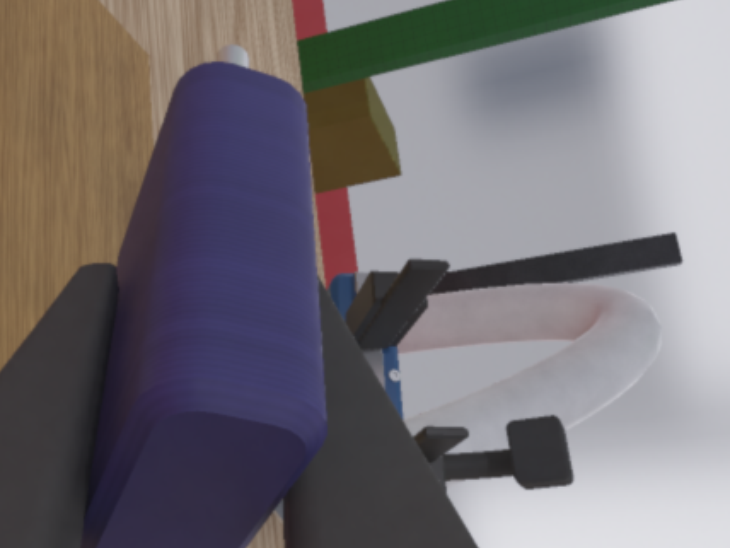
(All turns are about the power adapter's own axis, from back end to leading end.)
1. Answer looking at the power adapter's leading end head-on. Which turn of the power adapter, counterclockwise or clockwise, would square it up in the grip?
clockwise
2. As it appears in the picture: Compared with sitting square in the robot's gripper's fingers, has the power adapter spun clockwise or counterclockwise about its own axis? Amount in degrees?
clockwise, 18°
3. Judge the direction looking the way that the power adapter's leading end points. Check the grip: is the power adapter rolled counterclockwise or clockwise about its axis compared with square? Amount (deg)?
clockwise, 18°
